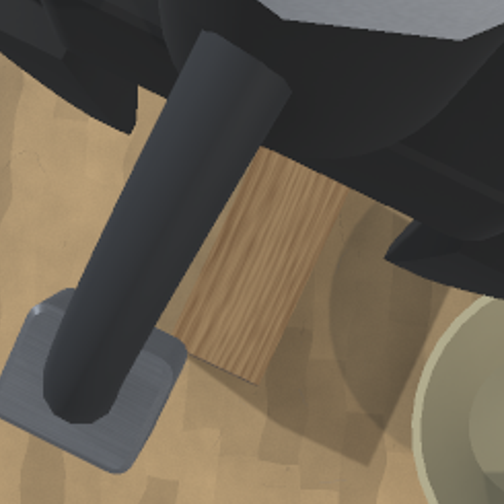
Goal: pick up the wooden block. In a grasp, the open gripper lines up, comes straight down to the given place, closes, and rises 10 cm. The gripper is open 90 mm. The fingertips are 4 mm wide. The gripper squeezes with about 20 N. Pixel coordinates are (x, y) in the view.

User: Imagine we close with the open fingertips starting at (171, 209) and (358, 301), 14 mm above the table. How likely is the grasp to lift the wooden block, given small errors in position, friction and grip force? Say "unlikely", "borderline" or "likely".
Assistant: likely
